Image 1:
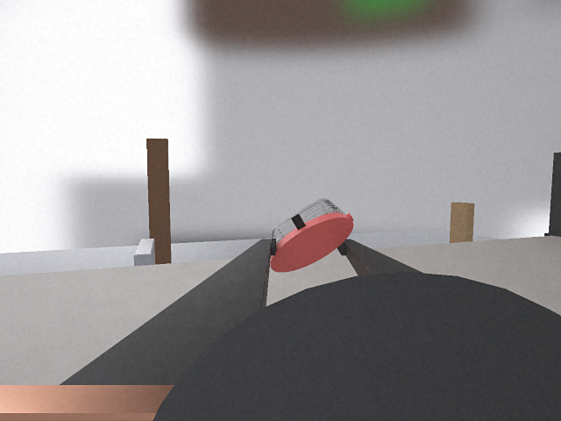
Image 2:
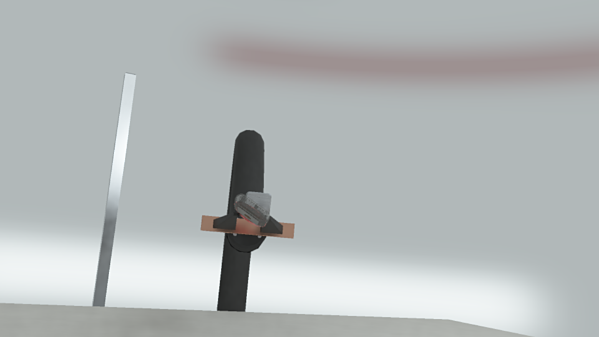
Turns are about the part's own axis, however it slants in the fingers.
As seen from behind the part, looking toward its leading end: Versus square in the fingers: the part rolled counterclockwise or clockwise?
counterclockwise

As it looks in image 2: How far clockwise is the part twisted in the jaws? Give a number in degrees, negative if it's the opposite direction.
31

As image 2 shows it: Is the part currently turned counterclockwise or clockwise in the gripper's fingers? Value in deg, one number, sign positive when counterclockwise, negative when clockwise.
-31

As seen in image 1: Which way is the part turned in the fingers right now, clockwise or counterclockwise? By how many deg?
counterclockwise, 31°
